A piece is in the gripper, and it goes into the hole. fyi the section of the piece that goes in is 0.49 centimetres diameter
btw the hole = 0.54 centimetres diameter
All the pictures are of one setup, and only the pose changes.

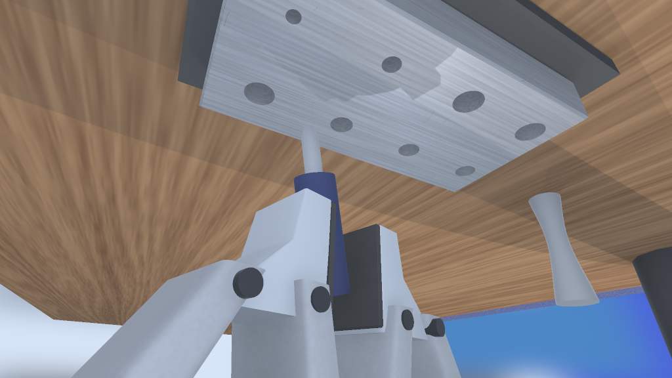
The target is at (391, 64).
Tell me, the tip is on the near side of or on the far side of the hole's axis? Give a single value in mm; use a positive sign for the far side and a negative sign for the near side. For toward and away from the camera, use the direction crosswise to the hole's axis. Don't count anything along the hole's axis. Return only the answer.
+10.9
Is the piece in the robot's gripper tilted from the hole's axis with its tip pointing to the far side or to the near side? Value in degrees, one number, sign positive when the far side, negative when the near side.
-17

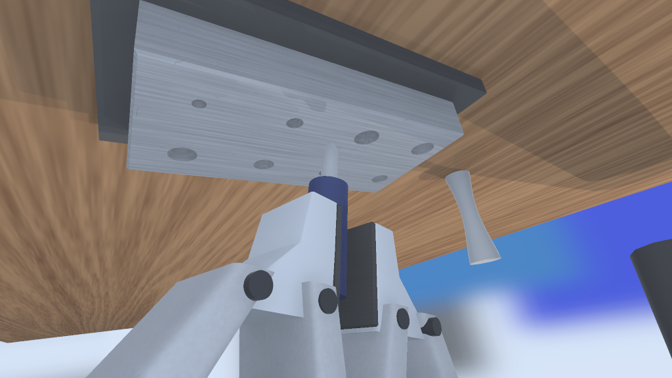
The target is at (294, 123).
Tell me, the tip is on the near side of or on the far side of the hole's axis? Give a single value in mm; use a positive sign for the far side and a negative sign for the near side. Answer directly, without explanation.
+1.0
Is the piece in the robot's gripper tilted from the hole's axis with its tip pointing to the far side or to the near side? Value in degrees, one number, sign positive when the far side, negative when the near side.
+7

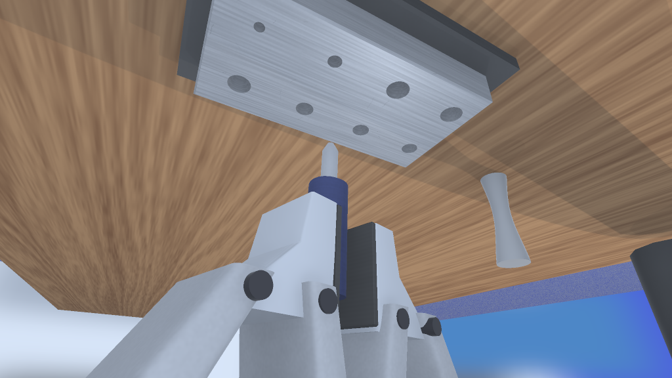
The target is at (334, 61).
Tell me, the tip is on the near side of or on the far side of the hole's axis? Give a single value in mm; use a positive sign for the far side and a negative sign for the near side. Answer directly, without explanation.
0.0
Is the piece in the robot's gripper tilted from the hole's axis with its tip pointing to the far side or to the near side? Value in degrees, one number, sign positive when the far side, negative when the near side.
0

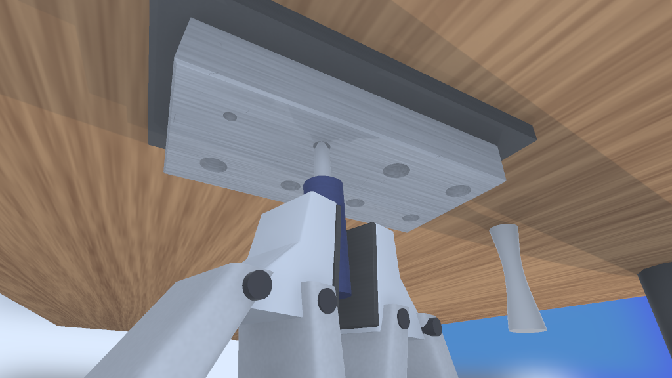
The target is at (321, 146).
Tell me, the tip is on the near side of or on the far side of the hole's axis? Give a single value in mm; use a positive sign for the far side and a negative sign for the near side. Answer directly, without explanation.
-1.9

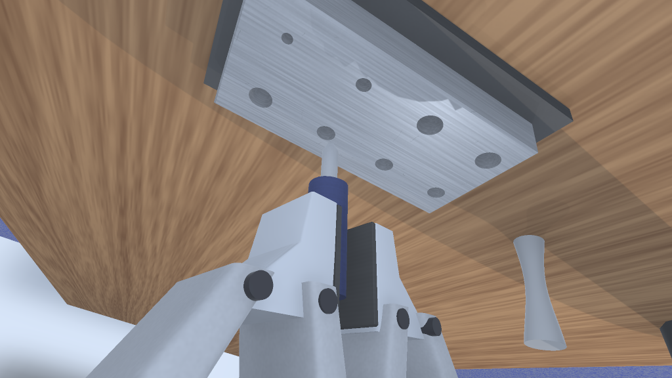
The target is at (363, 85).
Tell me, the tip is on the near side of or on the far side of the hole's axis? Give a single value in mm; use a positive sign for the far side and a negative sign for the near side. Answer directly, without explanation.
+6.5
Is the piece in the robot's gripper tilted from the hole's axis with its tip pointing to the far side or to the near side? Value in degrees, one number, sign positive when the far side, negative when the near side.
-5

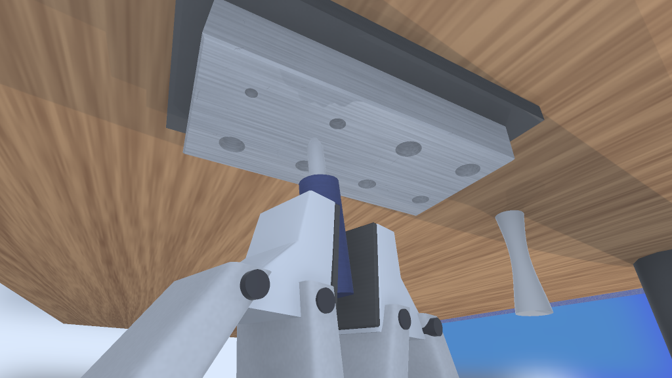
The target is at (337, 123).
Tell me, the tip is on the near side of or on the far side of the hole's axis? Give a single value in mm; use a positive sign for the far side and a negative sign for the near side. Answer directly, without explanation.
-3.4
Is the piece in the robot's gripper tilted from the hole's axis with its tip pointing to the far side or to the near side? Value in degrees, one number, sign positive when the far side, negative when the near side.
-4
